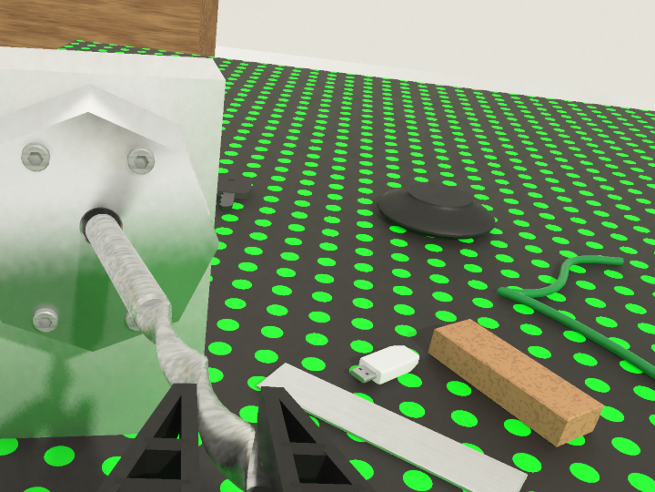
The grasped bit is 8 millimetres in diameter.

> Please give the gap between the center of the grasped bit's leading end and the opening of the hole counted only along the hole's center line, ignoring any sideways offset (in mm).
2.3 mm

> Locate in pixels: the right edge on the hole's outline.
x=121, y=227

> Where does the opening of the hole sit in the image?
x=101, y=227

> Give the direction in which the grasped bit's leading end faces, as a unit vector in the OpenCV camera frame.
[-0.38, -0.49, 0.79]

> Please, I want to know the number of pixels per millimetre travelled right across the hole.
4.2

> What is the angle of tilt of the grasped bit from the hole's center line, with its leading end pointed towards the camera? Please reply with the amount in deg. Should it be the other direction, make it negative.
-1.6

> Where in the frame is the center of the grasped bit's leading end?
x=100, y=228

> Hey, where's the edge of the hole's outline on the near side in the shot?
x=101, y=208

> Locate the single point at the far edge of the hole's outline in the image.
x=101, y=245

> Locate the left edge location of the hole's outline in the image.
x=81, y=226

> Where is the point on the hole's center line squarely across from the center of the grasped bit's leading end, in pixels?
x=101, y=231

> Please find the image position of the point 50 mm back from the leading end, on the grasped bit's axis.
x=164, y=331

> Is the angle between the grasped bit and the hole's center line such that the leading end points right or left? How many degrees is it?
Left, 13.4°

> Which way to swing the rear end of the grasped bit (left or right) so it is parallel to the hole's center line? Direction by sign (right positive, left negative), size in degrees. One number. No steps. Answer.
-13.4

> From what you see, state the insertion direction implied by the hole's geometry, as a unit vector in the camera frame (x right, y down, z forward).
[-0.15, -0.52, 0.84]
